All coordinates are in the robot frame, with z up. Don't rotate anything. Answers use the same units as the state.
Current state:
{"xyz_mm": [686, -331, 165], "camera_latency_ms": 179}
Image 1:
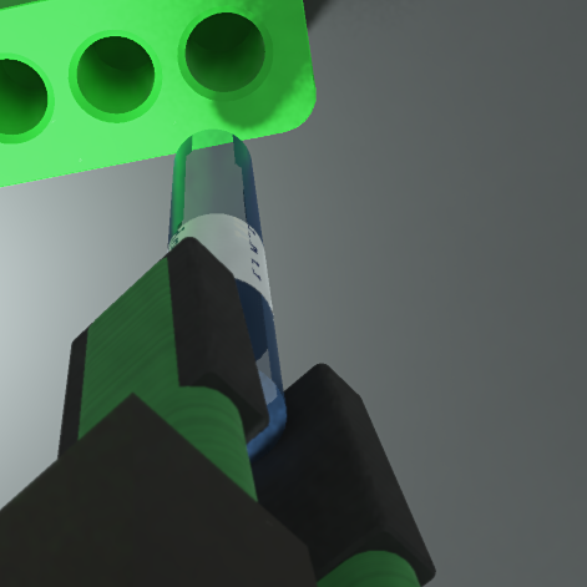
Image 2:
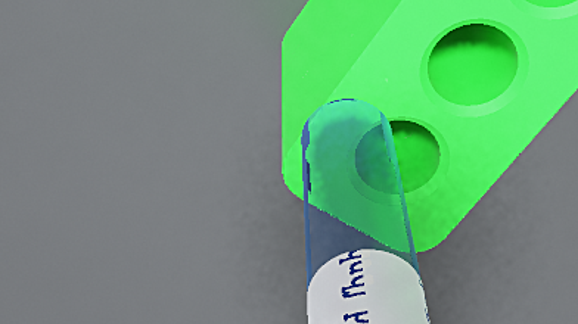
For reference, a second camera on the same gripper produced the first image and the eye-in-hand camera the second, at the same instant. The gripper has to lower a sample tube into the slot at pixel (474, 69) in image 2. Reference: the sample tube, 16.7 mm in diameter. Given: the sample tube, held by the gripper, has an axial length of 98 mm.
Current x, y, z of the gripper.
[686, -331, 165]
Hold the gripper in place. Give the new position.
[686, -331, 165]
